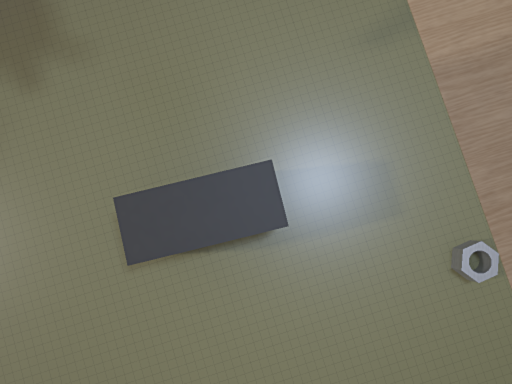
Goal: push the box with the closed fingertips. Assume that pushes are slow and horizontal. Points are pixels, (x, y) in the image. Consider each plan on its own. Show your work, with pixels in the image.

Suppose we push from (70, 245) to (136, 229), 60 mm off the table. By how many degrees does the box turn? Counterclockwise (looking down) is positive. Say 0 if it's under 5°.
Center of mass: (206, 212)
The line of the push goes through the center of mass.
That leaves almost no lever to turn it.
Answer: 0

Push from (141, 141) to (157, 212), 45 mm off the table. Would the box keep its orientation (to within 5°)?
Center of mass: (206, 212)
Looking along the push, its line passes 38 mm right of the center of mass.
Pushing on the right turns it counterclockwise.
Answer: No
